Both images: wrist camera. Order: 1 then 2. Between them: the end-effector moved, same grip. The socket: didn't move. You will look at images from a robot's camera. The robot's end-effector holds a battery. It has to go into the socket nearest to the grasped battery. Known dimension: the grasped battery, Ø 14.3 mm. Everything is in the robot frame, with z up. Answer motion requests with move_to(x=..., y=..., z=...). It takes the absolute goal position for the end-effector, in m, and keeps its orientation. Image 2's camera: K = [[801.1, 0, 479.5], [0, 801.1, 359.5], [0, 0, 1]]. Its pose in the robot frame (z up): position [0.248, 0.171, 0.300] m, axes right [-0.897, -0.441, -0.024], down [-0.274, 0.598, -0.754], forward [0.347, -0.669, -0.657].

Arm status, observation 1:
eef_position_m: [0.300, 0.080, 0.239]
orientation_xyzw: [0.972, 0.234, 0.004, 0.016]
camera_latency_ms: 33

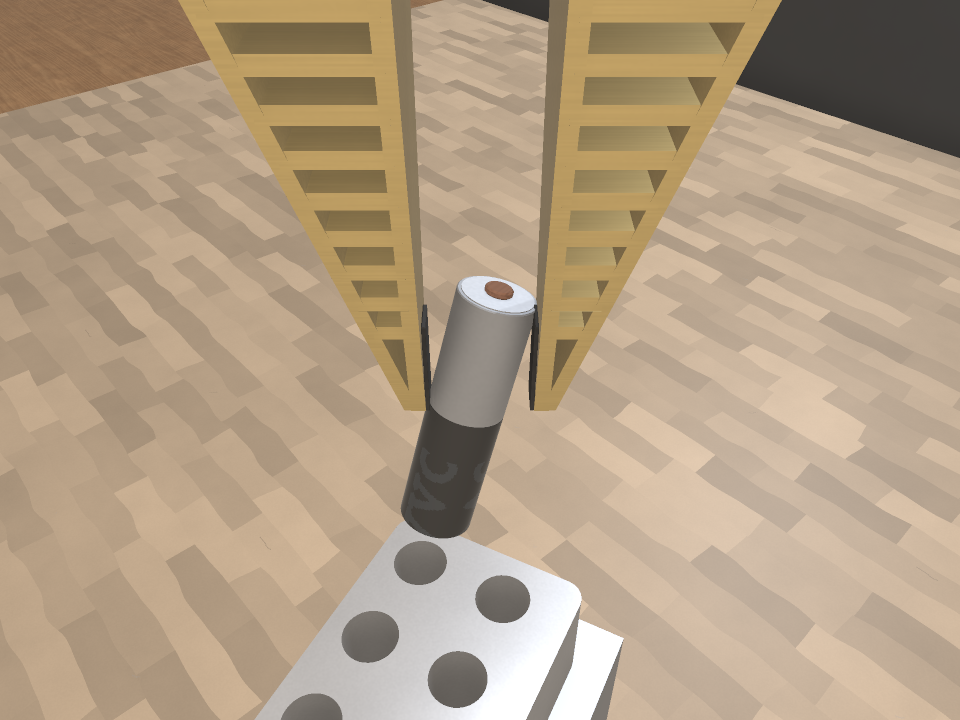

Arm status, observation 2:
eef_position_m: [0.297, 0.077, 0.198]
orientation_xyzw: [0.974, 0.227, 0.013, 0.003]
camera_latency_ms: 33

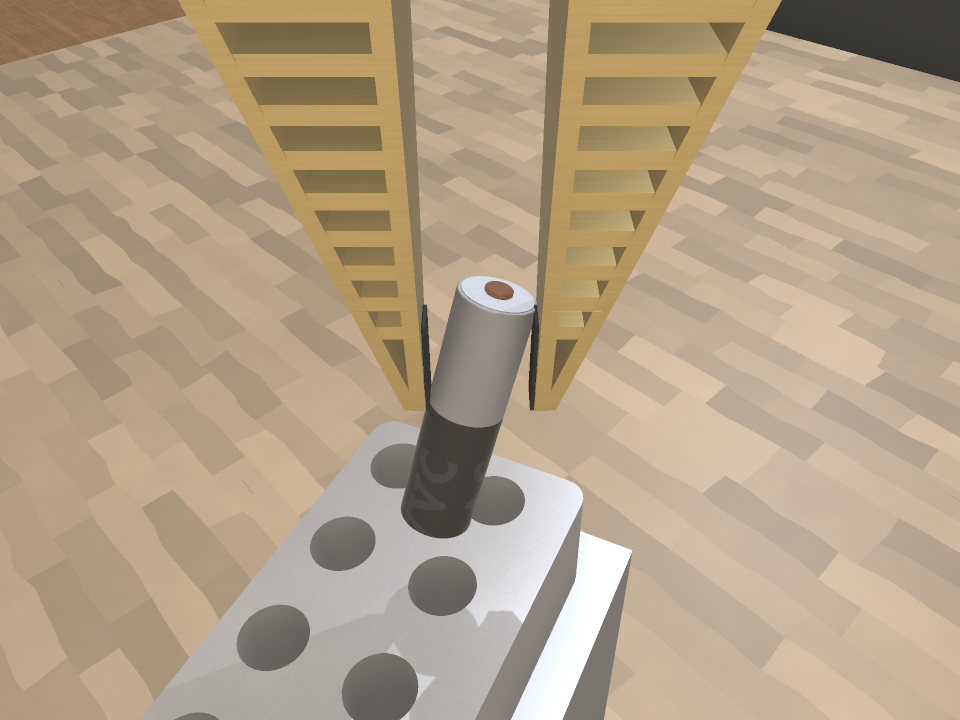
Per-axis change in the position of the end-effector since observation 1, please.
[-0.003, -0.003, -0.041]
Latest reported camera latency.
33 ms
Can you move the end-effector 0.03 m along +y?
move_to(x=0.297, y=0.107, z=0.198)
